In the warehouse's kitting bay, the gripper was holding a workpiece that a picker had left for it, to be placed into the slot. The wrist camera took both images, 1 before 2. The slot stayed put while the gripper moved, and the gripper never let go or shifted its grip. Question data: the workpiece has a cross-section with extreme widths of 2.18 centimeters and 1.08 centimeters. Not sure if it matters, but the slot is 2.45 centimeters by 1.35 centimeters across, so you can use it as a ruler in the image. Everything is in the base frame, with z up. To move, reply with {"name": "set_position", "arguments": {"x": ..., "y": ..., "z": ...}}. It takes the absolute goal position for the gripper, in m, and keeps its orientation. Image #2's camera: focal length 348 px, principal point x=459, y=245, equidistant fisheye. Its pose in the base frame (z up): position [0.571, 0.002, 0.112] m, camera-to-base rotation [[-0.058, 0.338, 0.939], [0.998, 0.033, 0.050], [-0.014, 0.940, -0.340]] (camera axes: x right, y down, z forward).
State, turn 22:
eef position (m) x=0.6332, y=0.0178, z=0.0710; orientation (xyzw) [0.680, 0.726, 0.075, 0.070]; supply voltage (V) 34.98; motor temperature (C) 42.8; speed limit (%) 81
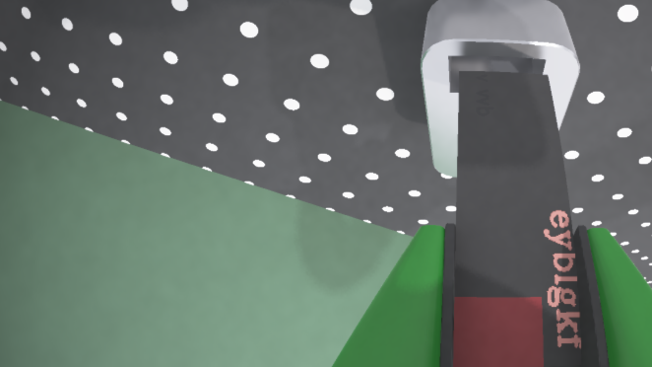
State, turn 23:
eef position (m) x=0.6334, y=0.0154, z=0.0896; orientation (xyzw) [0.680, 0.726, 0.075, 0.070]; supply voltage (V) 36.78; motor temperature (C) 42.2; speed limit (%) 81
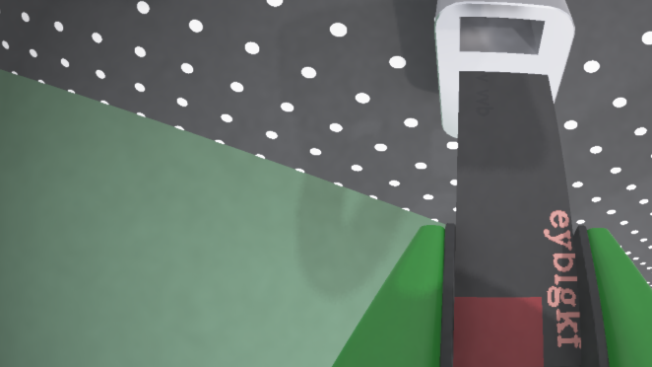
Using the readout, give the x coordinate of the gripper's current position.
0.6334 m
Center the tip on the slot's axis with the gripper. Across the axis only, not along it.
{"name": "set_position", "arguments": {"x": 0.6333, "y": 0.0164, "z": 0.0896}}
